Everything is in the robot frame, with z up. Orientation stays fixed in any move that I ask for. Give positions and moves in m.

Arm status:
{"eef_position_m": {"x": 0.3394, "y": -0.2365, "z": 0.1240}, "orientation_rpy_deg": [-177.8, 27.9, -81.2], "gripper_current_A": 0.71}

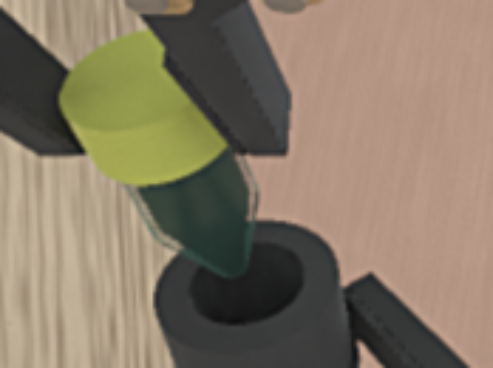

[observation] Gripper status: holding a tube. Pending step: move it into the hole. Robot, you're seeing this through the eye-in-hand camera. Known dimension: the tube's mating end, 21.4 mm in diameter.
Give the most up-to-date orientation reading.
[-177.8, 27.9, -81.2]
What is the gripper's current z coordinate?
0.1240
